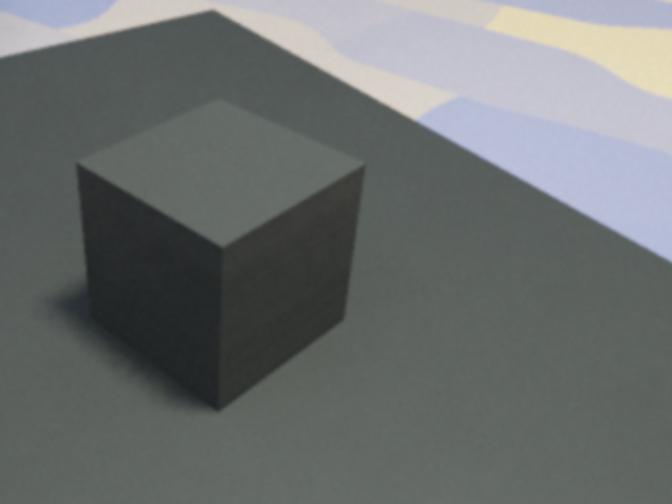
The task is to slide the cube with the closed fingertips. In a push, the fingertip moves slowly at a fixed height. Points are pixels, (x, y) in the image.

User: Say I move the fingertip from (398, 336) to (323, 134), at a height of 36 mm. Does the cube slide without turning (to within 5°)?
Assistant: No.
